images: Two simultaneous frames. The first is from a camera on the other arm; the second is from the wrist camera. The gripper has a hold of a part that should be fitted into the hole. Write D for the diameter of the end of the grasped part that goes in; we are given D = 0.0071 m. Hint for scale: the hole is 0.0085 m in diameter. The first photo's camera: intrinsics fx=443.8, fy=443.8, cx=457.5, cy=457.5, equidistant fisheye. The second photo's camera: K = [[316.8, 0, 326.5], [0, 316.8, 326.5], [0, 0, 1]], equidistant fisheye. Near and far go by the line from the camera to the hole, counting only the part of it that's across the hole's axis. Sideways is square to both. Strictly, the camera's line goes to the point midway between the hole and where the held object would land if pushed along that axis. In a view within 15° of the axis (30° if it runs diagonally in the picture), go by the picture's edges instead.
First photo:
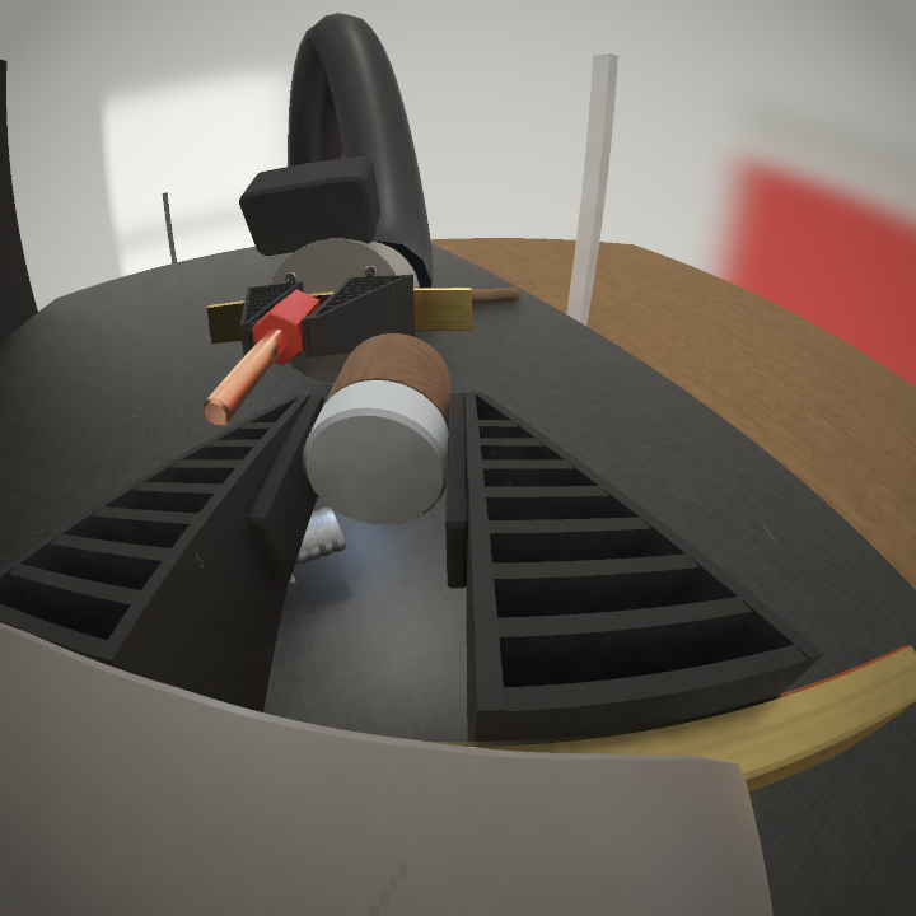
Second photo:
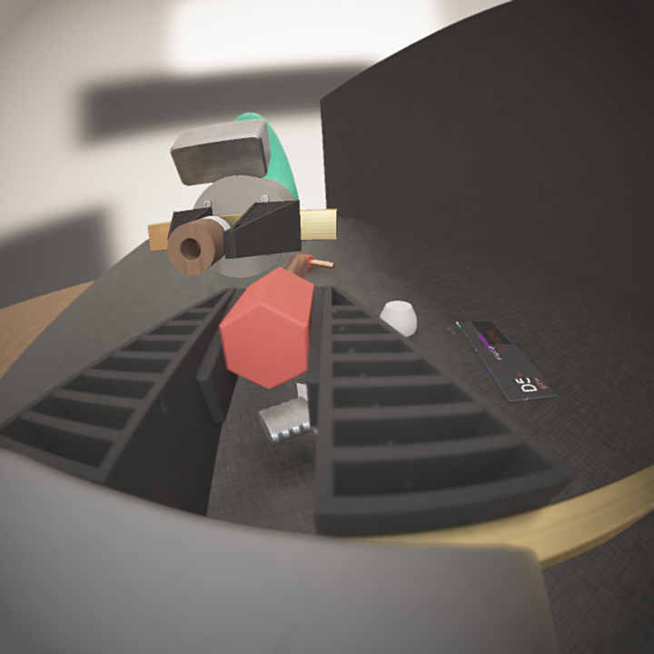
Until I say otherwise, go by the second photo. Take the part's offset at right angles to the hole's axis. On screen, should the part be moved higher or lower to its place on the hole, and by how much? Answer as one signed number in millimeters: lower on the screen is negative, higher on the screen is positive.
+6.2 mm
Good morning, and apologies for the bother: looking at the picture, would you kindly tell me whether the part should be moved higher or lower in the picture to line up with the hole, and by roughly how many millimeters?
Higher, by 6.2 mm
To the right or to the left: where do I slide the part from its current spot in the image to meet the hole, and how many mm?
To the left, 40.9 mm
